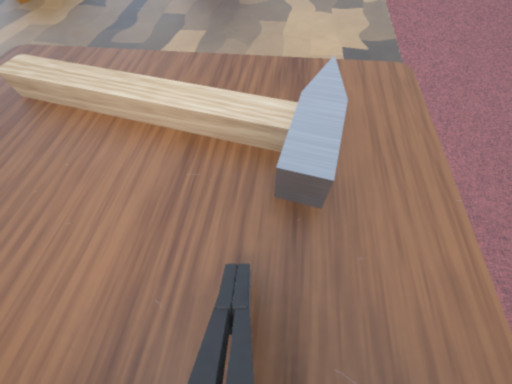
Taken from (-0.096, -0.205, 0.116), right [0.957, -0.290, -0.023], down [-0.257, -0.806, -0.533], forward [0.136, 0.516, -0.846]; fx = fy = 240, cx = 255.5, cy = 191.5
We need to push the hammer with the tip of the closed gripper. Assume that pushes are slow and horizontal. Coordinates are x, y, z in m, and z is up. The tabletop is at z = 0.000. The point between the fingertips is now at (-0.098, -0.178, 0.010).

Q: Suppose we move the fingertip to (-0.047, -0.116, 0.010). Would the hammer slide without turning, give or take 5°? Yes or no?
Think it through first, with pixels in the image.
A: The push goes from (238, 275) to (295, 144).
In the image, it goes mostly up.
The center of mass is at (290, 127). Projected to the push's height, it's at (289, 131).
The push's line passes right of the center of mass.
Pushing up, right of the center of mass, turns it counterclockwise.
Answer: No
